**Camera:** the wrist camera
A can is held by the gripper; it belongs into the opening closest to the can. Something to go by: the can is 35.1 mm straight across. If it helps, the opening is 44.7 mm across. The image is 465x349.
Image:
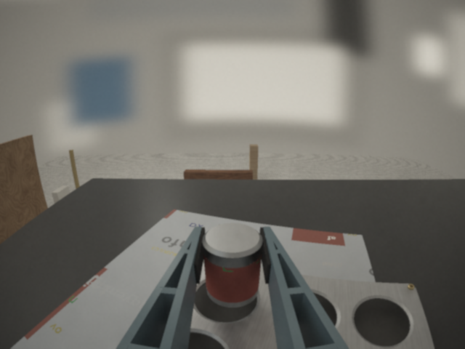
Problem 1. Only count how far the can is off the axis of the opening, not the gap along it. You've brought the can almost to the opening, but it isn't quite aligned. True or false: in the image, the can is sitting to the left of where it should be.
False
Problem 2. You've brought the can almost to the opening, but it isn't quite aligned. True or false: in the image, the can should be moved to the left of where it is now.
True
